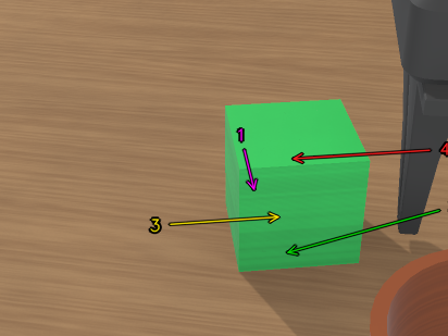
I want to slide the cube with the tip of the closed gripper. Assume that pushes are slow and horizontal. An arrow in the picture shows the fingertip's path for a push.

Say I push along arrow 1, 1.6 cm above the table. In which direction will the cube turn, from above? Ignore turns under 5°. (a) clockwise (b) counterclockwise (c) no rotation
b
